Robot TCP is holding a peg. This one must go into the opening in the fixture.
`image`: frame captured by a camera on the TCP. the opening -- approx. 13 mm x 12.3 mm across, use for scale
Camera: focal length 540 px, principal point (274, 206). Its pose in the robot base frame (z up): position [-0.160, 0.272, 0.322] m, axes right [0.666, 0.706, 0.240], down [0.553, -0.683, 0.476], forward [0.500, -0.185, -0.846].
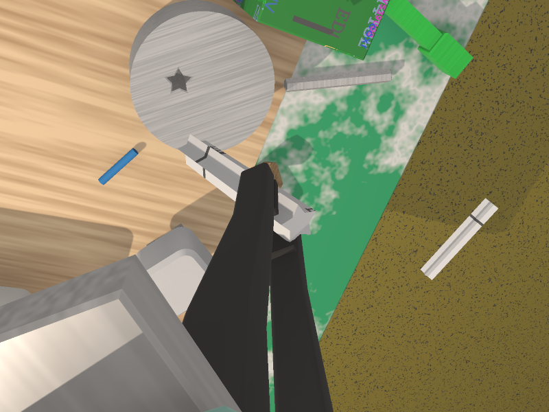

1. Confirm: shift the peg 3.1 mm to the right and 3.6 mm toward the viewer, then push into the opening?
Not yet. Tilt the peg's tail end 18 degrees to the left, pivoting on its tip. Twist it 8 degrees clockwise, as seen from its tail end. Then make that move, and guide it straight in.

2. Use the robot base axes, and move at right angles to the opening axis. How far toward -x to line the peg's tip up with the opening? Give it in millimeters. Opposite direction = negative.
1.4

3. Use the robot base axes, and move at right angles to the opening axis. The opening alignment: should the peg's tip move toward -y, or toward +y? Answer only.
+y

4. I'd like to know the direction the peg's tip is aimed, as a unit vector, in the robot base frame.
[-0.18, -0.26, -0.95]

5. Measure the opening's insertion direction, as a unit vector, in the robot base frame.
[0.00, 0.00, -1.00]

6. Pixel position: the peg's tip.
(192, 149)

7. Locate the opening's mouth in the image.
(179, 81)

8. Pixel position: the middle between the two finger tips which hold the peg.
(271, 204)

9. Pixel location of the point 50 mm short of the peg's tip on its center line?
(254, 192)

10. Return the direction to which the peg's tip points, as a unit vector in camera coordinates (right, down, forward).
[-0.53, -0.37, 0.76]

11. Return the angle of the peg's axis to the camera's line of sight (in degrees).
30 degrees

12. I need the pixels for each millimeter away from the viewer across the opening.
1.9

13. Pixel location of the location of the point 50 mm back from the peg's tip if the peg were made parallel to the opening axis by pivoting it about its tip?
(209, 208)

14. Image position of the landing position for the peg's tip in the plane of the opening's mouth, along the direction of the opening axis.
(175, 89)

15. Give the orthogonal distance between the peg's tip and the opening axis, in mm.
4.8 mm
